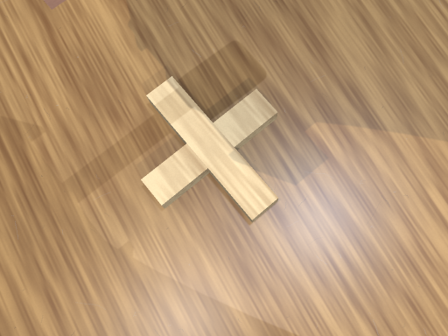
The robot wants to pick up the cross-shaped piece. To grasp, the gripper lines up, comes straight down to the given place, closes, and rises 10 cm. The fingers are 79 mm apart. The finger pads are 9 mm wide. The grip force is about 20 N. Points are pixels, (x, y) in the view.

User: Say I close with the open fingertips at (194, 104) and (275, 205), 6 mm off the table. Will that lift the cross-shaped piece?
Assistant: No
